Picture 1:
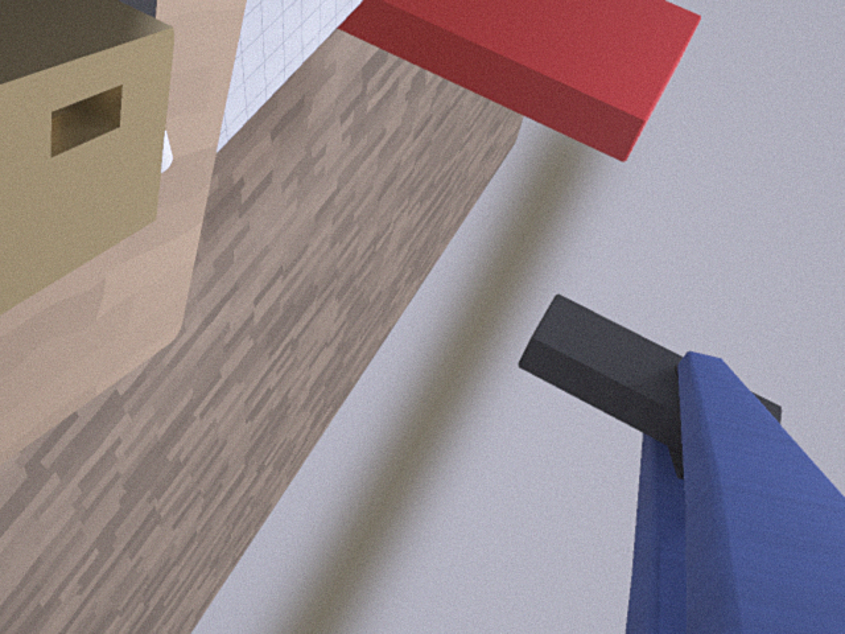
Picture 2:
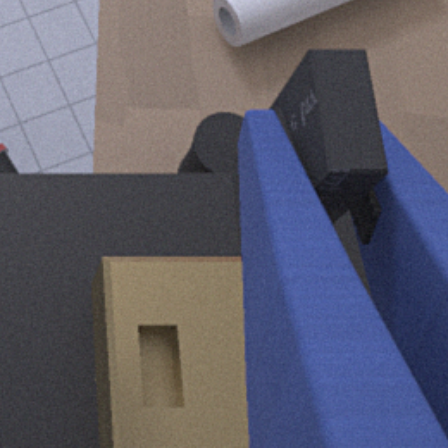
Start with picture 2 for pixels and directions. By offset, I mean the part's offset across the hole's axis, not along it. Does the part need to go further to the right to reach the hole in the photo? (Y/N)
N

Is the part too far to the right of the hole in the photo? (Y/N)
Y

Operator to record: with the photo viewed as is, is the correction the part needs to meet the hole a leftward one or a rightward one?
Leftward

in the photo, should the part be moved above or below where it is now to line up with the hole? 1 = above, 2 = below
2

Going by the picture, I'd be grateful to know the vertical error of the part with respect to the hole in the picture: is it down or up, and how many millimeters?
Up, 7.0 mm

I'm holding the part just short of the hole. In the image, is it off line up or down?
up
